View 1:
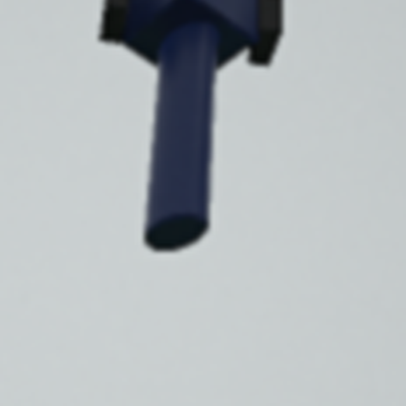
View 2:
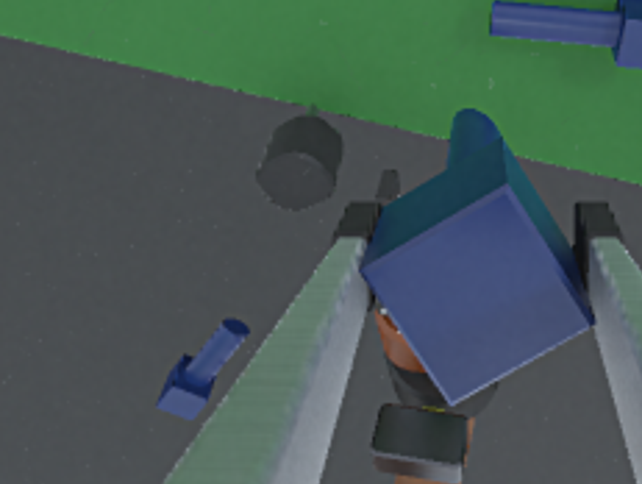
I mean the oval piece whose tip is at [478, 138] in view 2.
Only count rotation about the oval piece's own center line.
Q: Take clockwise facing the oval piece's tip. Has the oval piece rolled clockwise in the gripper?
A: yes

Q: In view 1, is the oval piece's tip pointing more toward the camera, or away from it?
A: toward

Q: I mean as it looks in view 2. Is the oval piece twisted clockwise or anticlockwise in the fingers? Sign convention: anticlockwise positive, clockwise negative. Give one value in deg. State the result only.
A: 32
